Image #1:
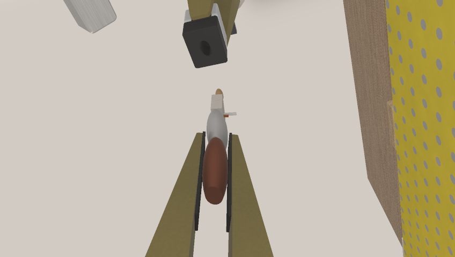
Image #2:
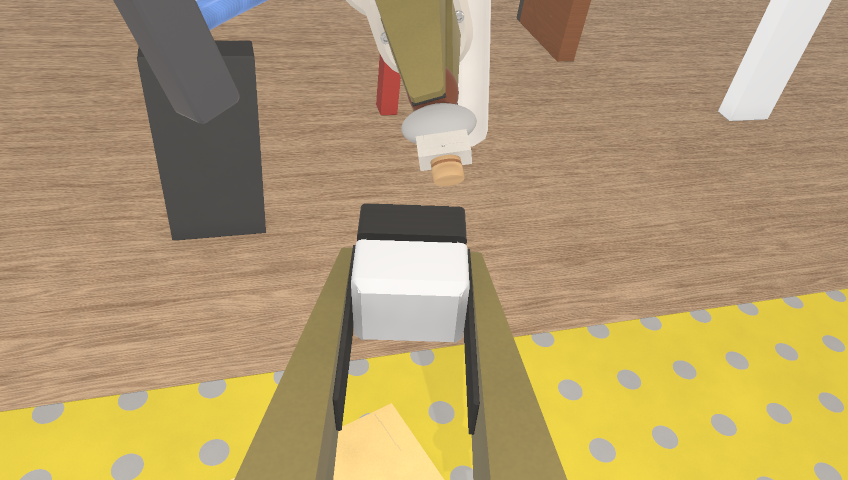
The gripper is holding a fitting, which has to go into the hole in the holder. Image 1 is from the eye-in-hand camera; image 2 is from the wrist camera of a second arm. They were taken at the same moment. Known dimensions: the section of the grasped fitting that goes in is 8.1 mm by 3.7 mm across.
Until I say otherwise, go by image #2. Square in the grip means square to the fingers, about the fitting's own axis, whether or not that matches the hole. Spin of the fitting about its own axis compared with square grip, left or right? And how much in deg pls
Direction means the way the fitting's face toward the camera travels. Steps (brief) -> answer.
Across its tip, its midline runs from (434, 182) to (463, 178)
Square in the fingers, that would run from (435, 184) to (463, 176)
So it's rolled about 8° right
Final answer: 8° right

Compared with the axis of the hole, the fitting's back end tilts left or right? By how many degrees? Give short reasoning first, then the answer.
Tip at (449, 180)
30 mm back along its center line: (437, 116)
If it were straight, that would be at (447, 117)
The difference has a component of 9.8 px left
At about 3.42 px/mm, that's 9.8 / 3.42 = 2.9 mm
Its back end leans asin(2.9 / 30) = 6° that way, so its tip points right
Final answer: 6° left

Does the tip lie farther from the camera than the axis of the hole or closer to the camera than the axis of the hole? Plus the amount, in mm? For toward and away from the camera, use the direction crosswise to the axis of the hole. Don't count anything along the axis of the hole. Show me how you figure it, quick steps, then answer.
Image #2: tip at (449, 180), hole at (412, 234)
Image #1: tip at (219, 95), hole at (205, 48)
Let g be the gap along the axis, d the offset away from image #2's camera, and s the offset to the right in image #2
s ≈ 8.9 mm
In image #2 it looks 14.2 mm out along the axis: 0.68 g - 0.73 d + 0.04 s = 14.2
In image #1 it looks 7.4 mm across the axis (right is positive): 0.96 d + 0.27 s = 7.4
Solving: g = 25.9 mm, d = 5.2 mm
Final answer: 5.2 mm farther

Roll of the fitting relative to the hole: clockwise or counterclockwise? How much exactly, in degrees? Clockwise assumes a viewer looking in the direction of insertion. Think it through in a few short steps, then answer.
Across its tip, its midline runs from (434, 182) to (463, 178)
Matched to the hole, that would run from (434, 181) to (463, 180)
So it's rolled about 9° clockwise
Final answer: 9° clockwise
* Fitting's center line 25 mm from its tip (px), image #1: (217, 132)
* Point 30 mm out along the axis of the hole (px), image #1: (203, 88)
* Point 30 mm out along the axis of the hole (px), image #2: (414, 155)
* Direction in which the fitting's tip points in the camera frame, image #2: [0.08, 0.69, -0.71]
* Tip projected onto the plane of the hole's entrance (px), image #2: (451, 251)
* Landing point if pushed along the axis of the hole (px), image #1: (219, 61)

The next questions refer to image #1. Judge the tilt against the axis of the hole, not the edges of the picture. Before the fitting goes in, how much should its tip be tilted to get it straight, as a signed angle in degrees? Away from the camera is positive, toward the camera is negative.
-5°

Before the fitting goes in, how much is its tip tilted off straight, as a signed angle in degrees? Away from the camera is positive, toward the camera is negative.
+5°

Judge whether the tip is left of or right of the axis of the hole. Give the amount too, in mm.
7.1 mm right
